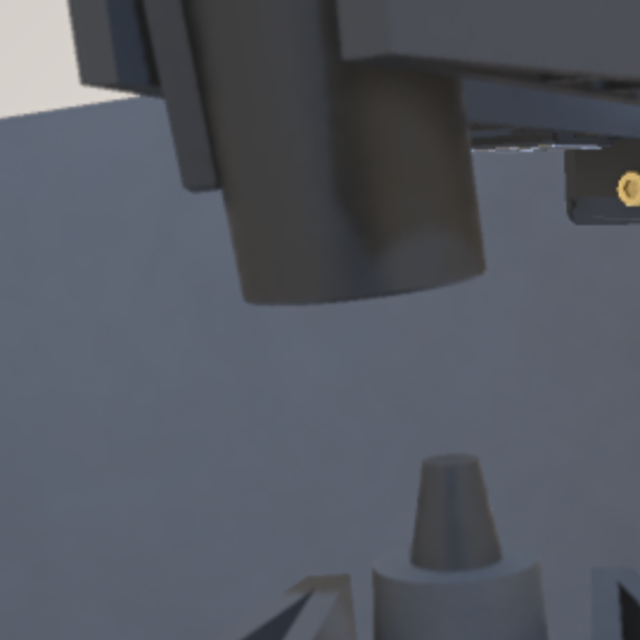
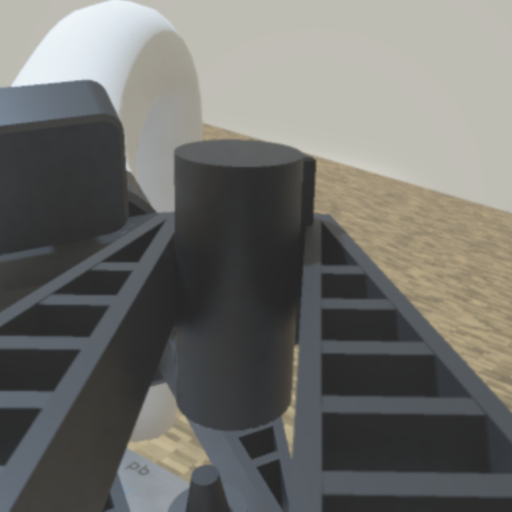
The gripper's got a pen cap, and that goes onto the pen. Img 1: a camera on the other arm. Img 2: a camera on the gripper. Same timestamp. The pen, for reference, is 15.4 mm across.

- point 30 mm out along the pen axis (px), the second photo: [195, 319]
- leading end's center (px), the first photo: [367, 286]
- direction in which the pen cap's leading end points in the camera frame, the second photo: [-0.05, 0.96, 0.27]
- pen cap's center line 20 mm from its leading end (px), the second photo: [236, 283]
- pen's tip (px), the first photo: [450, 459]
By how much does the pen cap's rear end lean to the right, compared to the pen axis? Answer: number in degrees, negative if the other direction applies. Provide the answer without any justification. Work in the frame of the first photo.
-5
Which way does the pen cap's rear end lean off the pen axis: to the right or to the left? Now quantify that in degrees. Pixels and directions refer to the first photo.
5° left
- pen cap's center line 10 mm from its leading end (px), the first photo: [344, 150]
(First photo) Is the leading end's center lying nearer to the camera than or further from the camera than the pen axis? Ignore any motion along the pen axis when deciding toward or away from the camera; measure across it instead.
further
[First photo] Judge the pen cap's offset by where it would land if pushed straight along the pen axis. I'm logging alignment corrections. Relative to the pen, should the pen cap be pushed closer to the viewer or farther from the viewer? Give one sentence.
It should be pushed closer to the viewer.
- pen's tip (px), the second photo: [205, 474]
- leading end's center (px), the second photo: [234, 396]
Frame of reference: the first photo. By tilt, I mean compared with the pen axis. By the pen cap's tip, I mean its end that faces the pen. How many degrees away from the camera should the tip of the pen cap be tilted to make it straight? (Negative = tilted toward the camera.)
-3°
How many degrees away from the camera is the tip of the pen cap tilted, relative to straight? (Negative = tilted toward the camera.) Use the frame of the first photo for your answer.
3°
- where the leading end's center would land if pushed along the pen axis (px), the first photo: [380, 461]
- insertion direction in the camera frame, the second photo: [-0.01, 0.93, 0.36]
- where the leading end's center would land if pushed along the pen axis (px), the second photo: [237, 463]
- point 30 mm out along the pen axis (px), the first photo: [426, 59]
